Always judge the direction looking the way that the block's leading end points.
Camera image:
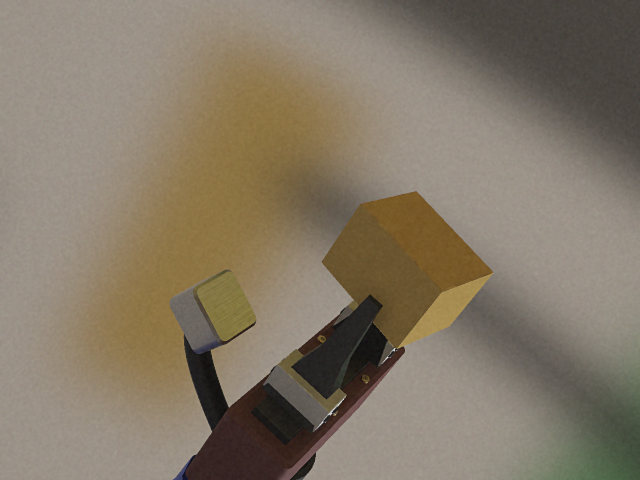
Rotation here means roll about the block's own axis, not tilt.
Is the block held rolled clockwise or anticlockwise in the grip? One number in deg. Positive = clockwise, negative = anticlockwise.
-13
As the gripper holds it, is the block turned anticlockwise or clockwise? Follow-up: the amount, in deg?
anticlockwise, 13 degrees
